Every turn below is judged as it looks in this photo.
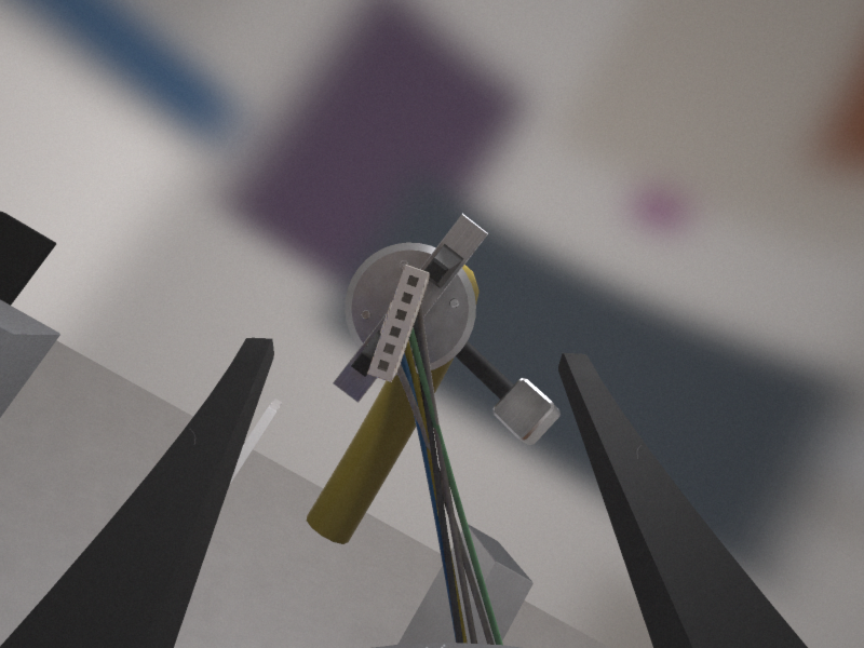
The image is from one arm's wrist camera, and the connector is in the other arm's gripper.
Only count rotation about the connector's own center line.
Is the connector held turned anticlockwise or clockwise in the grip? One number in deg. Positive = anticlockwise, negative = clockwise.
18
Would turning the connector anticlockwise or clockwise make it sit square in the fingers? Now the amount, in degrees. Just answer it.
18 degrees clockwise
